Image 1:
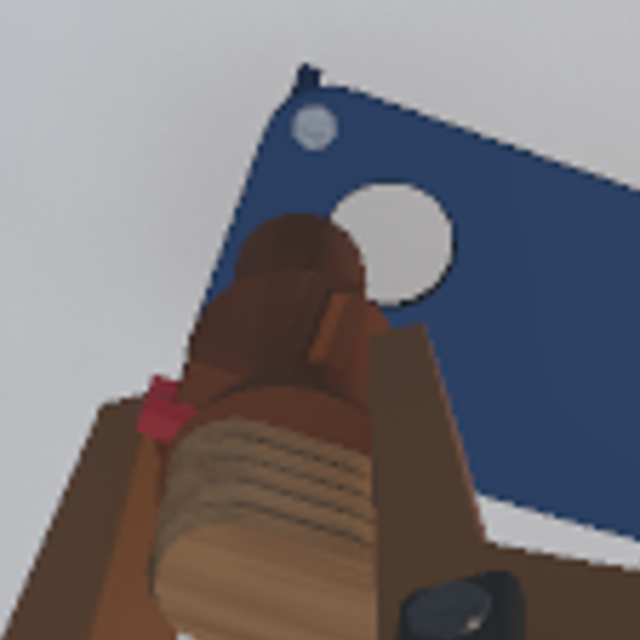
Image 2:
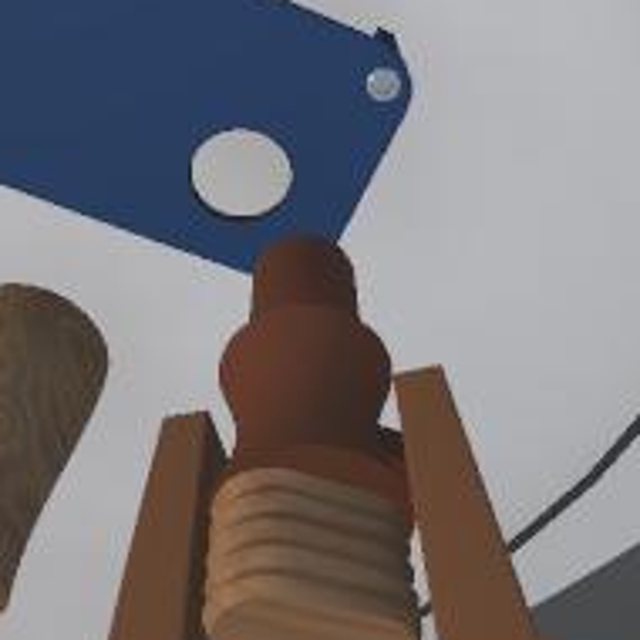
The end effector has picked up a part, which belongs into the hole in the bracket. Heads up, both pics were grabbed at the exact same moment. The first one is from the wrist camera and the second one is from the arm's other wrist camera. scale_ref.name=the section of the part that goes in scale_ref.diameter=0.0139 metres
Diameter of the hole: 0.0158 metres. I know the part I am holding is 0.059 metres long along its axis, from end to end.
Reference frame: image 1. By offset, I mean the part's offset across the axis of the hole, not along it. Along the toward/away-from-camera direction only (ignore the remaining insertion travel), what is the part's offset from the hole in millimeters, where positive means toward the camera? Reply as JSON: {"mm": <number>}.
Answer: {"mm": 3.7}
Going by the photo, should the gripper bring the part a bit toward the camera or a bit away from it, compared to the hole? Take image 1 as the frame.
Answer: A bit away from the camera, 3.7 mm.
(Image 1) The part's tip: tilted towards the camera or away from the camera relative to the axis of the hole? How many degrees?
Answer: Towards, 4°
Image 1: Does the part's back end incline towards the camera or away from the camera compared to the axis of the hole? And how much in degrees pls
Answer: Away, 4°
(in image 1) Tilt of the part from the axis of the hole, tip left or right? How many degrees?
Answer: Left, 1°
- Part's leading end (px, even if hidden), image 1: x=300, y=270
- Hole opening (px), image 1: x=388, y=246
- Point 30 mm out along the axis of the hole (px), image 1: x=392, y=340
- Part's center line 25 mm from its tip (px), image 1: x=292, y=378
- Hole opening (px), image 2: x=240, y=177
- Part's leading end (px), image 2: x=304, y=277
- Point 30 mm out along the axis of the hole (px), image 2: x=229, y=288
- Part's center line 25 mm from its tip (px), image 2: x=306, y=389
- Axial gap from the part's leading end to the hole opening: 20.6 mm
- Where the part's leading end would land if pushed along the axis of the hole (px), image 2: x=301, y=203
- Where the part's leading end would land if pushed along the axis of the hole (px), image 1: x=308, y=213
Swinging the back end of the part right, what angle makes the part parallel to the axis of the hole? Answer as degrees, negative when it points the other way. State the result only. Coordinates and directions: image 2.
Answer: 1
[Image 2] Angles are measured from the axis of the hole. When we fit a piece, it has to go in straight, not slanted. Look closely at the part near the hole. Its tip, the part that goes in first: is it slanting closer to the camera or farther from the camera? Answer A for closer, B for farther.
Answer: B
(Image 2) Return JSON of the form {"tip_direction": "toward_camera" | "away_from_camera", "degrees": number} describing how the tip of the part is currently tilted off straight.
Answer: {"tip_direction": "away_from_camera", "degrees": 4}
